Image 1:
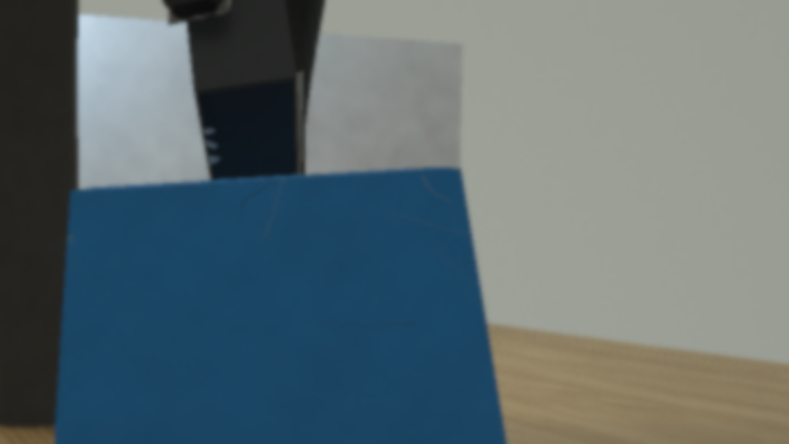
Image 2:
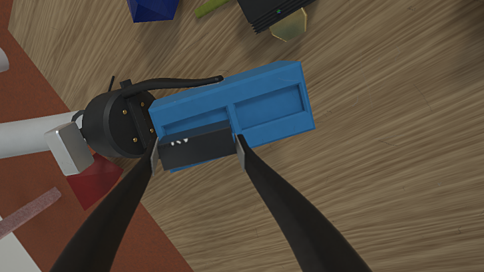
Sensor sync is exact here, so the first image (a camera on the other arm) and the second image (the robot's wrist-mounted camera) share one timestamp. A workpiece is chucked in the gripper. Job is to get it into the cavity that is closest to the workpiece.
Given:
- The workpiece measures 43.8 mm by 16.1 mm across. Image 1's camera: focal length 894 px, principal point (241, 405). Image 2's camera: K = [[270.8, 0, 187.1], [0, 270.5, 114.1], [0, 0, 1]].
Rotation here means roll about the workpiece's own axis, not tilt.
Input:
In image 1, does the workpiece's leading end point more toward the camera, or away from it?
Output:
toward

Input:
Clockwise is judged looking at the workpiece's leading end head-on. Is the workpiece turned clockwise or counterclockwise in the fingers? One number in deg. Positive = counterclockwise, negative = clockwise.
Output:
-13

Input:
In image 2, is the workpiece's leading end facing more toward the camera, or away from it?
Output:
away
